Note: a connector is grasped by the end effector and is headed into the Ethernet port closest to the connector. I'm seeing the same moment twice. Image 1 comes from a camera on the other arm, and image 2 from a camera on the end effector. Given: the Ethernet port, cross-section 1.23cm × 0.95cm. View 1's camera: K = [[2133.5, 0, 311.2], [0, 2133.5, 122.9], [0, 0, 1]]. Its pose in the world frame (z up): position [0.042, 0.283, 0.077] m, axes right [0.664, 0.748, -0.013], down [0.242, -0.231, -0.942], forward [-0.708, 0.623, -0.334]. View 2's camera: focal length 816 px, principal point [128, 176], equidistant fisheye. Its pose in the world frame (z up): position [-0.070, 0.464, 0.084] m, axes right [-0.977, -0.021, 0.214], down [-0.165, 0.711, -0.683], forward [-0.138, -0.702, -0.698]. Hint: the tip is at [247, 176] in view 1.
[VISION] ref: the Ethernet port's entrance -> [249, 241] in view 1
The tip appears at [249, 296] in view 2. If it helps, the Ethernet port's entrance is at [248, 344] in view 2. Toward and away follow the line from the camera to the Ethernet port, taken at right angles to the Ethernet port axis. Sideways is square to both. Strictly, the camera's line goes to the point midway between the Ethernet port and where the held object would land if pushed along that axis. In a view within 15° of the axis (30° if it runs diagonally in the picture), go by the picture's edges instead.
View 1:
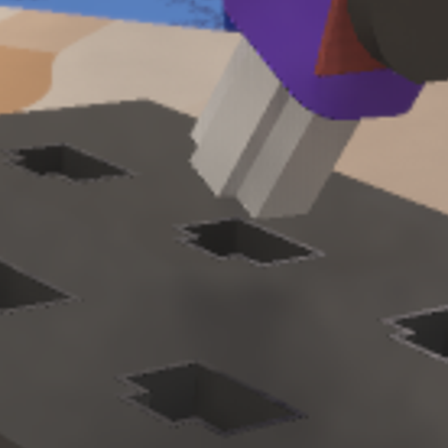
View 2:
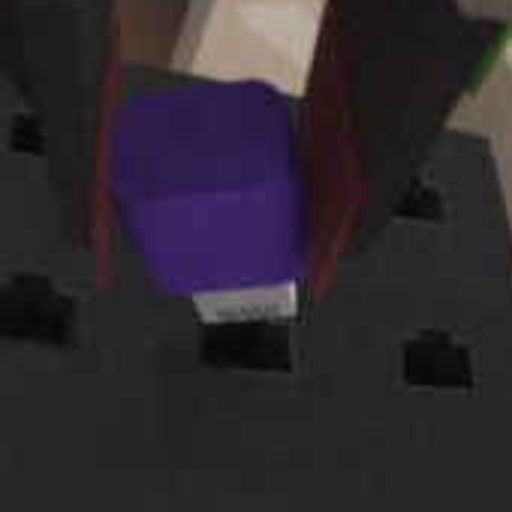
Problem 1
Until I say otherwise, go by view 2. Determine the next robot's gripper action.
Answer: Tilt the connector's rear end 22 deg to the right and 18 deg further from the camera, pivoting on its tip. Shift the connector 3.7 mm to the right and 1.2 mm nearer to the camera. Then guide it straight in.
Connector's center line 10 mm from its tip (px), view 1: [291, 96]
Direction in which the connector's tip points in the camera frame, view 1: [-0.42, 0.74, 0.52]
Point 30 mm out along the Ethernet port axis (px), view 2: [342, 228]
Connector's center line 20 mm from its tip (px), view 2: [221, 215]
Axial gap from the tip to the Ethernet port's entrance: 7.5 mm
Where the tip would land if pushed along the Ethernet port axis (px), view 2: [231, 321]
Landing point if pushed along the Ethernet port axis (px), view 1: [240, 252]

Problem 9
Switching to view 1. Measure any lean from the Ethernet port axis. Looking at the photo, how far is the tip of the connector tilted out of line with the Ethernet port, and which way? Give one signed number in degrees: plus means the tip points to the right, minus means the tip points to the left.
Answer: -19°

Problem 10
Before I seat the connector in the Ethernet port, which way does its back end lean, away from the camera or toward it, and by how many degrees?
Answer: Toward the camera, by 21 degrees.

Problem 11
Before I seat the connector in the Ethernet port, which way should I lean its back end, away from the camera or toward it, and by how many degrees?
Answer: Away from the camera, by 21 degrees.
